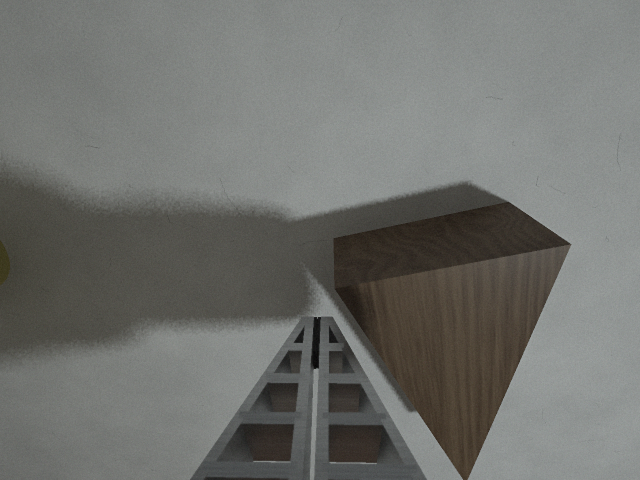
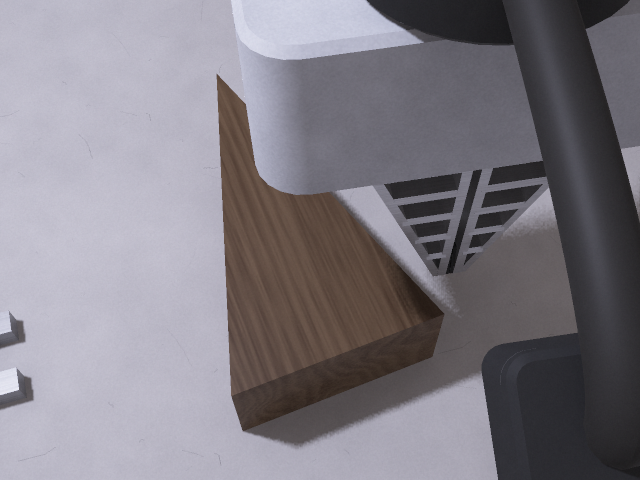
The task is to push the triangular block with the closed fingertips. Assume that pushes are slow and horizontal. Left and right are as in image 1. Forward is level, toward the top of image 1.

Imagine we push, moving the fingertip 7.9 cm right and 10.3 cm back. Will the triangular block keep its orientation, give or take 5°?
Yes

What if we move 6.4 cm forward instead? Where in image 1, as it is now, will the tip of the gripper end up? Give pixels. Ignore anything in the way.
(317, 166)

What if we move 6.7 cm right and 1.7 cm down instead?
(470, 301)

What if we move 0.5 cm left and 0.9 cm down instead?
(307, 311)

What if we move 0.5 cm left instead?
(304, 325)
